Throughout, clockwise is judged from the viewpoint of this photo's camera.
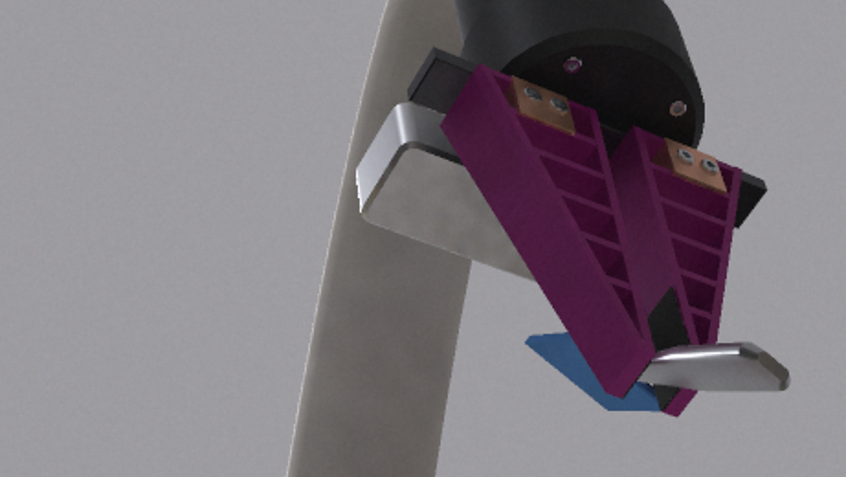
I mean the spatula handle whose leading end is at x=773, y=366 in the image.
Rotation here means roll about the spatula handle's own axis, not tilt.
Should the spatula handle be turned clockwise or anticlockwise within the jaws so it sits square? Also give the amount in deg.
anticlockwise, 20°

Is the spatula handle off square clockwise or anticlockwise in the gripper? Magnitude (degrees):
clockwise, 20°
